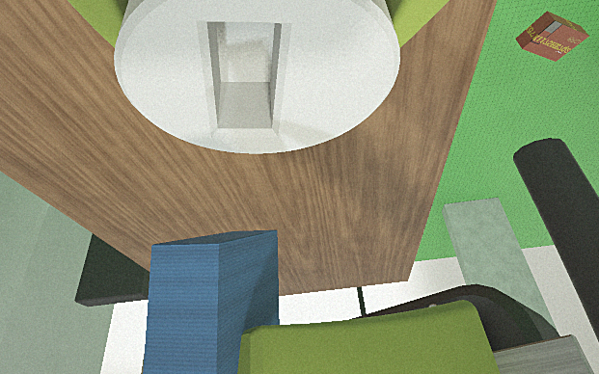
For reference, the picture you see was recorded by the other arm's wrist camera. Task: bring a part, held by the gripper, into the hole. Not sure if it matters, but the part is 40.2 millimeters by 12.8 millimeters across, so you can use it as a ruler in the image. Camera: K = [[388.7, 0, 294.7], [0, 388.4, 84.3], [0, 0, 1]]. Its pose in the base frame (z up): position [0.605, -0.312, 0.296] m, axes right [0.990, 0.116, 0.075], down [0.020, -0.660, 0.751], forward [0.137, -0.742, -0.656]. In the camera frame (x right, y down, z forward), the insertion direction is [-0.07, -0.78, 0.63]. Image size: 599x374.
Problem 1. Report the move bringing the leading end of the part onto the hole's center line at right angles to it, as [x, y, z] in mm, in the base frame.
[3.4, 7.9, 0.3]

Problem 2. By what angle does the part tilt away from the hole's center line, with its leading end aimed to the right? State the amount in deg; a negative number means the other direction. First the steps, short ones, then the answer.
Leading end at (227, 235)
20 mm back along its center line: (225, 338)
If it were straight, that would be at (223, 341)
The difference has a component of 2.0 px to the right
At about 5.08 px/mm, that's 2.0 / 5.08 = 0.4 mm
Its rear end leans asin(0.4 / 20) = 1° that way, so its leading end points to the left
So: -1

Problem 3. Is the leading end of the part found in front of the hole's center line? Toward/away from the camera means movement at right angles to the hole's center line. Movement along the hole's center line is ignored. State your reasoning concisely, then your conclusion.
Leading end at (227, 235), hole at (244, 89)
Gap along the axis ≈ 35.6 mm
Pushed straight in, it lands at (232, 107)
Its miss has a component of 17.3 px away from the viewer
Scale that way ≈ 2.2 px/mm
Offset = 17.3 / 2.2 = 7.9 mm
So: No

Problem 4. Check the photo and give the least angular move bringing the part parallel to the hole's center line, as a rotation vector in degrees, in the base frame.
[-21, -1, 0]

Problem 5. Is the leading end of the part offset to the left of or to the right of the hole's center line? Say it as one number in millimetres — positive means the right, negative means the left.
-3.3

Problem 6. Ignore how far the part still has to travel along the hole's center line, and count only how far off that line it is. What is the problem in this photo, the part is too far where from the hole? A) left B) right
A

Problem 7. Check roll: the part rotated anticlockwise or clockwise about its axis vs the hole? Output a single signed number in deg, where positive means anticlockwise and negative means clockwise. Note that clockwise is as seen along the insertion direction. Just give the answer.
19

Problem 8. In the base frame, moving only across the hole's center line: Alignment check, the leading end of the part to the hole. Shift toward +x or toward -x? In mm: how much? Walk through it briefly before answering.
Move to the right ≈ 3.3 mm, along [1.00, -0.01, 0.00]
Move away from the viewer ≈ -7.9 mm, along [-0.01, -1.00, -0.04]
x: 3.3 × 1.0 + -7.9 × -0.01 = 3.4 mm
So: +x, 3.4 mm

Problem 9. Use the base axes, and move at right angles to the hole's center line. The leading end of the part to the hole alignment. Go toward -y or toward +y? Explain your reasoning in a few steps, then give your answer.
Move to the right ≈ 3.3 mm, along [1.00, -0.01, 0.00]
Move away from the viewer ≈ -7.9 mm, along [-0.01, -1.00, -0.04]
y: 3.3 × -0.01 + -7.9 × -1.0 = 7.9 mm
So: +y

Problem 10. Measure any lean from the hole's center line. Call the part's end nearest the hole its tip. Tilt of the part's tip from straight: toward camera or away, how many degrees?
Toward, 21°
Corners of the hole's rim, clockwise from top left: (206, 27), (282, 29), (272, 133), (217, 134)
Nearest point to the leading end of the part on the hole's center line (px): (243, 222)
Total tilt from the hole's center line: 21°
